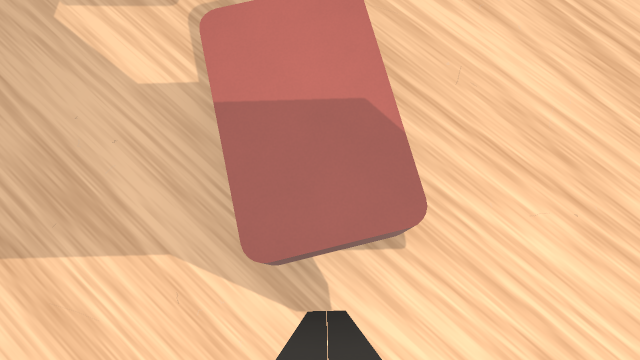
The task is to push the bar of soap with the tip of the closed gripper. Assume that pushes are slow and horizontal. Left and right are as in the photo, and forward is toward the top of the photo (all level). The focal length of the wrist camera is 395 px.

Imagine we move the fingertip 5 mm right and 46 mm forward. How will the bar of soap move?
It slides, and turns counterclockwise by about 5° (seen from above).
